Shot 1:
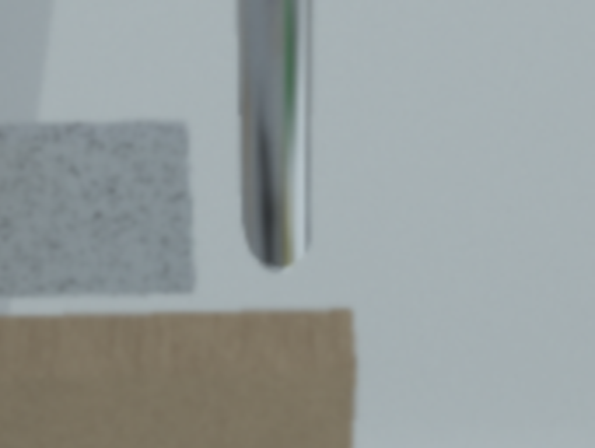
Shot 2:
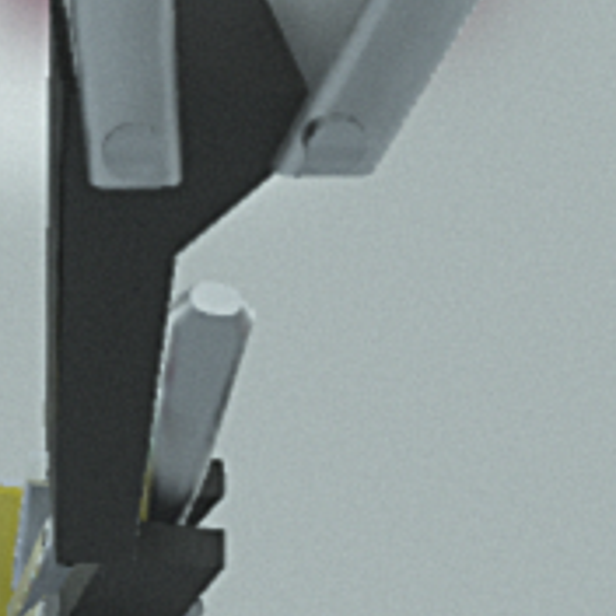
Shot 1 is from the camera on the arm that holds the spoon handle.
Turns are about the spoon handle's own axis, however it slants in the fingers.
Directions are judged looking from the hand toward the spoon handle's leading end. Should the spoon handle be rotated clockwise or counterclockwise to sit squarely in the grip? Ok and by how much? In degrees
clockwise, 11°
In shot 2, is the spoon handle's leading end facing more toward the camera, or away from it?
toward
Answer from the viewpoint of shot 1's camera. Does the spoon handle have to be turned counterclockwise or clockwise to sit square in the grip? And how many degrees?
clockwise, 11°
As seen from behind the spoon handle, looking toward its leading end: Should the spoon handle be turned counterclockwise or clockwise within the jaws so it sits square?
clockwise
